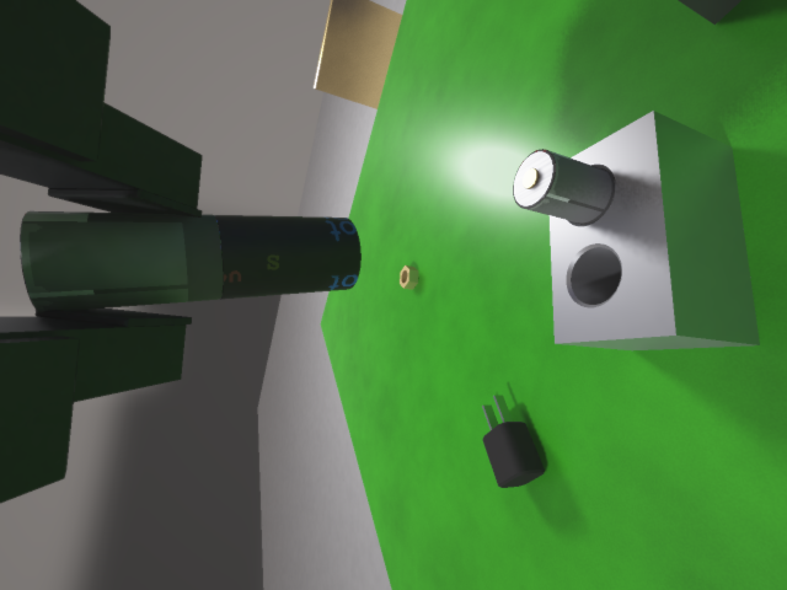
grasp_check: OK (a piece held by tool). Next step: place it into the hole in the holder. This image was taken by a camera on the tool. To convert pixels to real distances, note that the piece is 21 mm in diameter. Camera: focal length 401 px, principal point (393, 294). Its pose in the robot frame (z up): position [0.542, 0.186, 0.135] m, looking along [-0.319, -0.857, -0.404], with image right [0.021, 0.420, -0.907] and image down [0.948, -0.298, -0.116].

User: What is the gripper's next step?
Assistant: Tilt the piece's tail end 9.8 degrees up in the image and 7.7 degrees farther from the camera, pivoting on its leading end. Shift the piece 7.0 mm up in the image and 7.3 mm closer to the camera. Then guide it straight in.
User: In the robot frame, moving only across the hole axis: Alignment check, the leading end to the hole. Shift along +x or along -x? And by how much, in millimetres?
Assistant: -x, 2.8 mm
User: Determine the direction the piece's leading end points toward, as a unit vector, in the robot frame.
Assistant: [-0.21, -0.04, -0.98]
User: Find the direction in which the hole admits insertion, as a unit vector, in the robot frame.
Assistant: [0.00, 0.00, -1.00]
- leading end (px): (346, 253)
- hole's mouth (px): (592, 275)
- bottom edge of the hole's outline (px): (585, 304)
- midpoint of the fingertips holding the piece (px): (156, 264)
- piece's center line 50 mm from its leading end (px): (147, 259)
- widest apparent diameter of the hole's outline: 59 px
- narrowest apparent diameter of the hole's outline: 48 px
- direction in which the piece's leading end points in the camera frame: [0.87, -0.08, 0.50]
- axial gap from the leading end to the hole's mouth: 91.1 mm
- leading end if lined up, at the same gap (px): (358, 230)
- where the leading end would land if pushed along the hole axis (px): (572, 291)
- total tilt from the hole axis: 12.5 degrees
